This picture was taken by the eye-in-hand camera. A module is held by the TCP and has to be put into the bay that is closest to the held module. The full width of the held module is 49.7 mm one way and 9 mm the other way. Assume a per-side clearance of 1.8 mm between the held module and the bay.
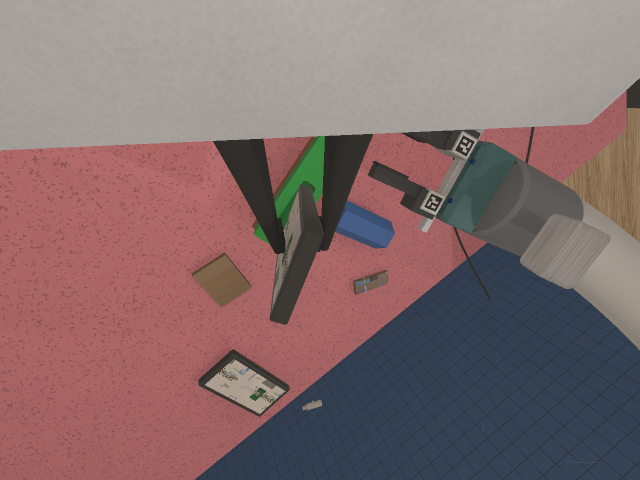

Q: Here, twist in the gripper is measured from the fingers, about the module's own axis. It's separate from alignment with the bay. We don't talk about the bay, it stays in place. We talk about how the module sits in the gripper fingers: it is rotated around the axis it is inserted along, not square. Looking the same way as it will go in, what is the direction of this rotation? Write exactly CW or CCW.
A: CW

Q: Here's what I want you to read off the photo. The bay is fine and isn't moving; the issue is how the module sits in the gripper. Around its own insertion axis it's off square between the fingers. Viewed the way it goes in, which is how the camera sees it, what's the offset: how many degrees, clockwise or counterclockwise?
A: 23.3 degrees clockwise

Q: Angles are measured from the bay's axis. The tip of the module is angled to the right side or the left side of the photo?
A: It is angled to the right side.

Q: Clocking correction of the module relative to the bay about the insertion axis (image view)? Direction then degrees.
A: CW 15.1 deg

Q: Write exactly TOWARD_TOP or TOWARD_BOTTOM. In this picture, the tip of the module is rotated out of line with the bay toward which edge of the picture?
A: TOWARD_TOP

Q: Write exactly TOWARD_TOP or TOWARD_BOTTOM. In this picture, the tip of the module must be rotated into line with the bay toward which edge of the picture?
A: TOWARD_BOTTOM
